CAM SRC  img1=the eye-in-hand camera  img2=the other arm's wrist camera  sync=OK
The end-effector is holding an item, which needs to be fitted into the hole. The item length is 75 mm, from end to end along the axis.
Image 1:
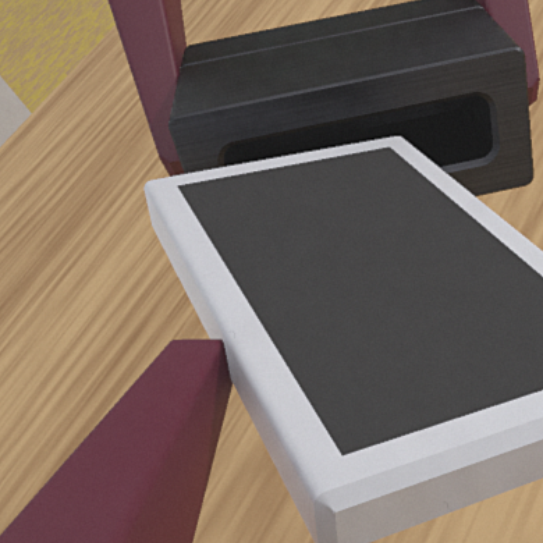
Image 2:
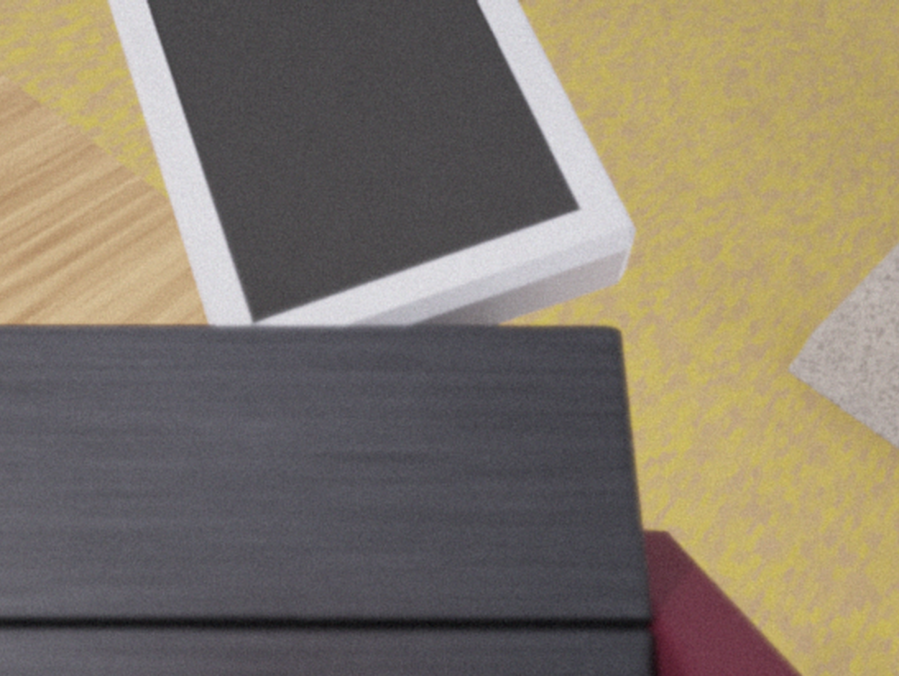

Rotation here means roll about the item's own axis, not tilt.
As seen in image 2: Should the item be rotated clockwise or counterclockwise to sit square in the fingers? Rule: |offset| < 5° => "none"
none
